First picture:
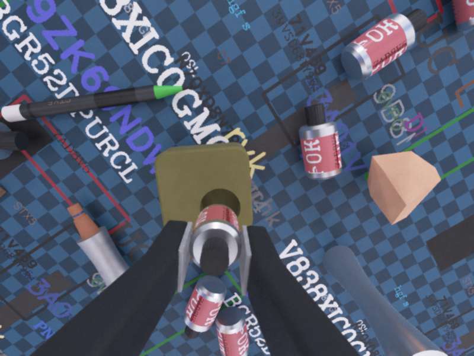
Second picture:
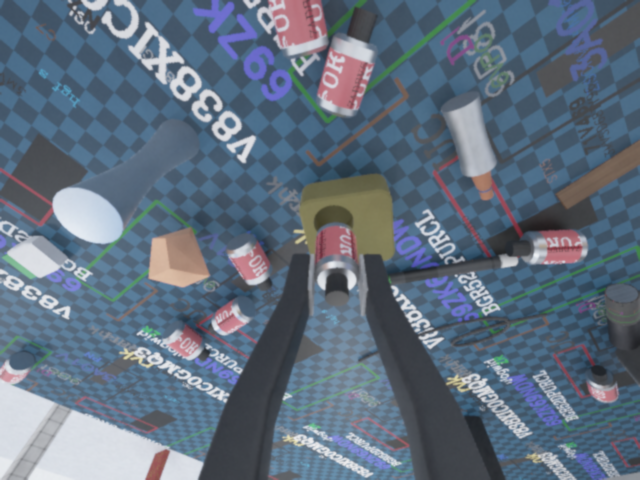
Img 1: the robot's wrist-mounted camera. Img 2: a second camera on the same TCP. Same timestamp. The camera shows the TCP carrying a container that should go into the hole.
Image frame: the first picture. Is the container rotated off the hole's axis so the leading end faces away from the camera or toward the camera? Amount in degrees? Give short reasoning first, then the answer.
If it were straight, the container would be seen about 24° from end-on
It's seen about 19° from end-on
Its rear end leans 24 - 19 = 5° toward the camera, so its leading end points away from the camera
Answer: Away, 5 deg

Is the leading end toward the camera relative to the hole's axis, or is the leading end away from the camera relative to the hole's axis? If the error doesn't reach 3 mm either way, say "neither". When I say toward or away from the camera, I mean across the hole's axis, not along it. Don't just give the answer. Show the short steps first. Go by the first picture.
The first picture: leading end at (217, 222), hole at (220, 208)
The second picture: leading end at (335, 236), hole at (333, 222)
Let g be the gap along the axis, d the offset away from the first picture's camera, and s the offset to the right in the first picture
s ≈ -1.1 mm
In the first picture it looks 8.7 mm out along the axis: 0.36 g + 0.93 d + 0.01 s = 8.7
In the second picture it looks 8.1 mm out along the axis: 0.54 g - 0.84 d = 8.1
Solving: g = 18.5 mm, d = 2.2 mm
Answer: neither
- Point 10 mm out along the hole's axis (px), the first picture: (219, 213)
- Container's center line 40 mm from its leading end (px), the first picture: (215, 253)
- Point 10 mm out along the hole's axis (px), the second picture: (333, 231)
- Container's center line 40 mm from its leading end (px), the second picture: (336, 286)
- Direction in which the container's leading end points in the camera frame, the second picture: [0.02, -0.66, 0.75]
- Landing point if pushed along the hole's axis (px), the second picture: (335, 219)
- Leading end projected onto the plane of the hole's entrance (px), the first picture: (218, 211)
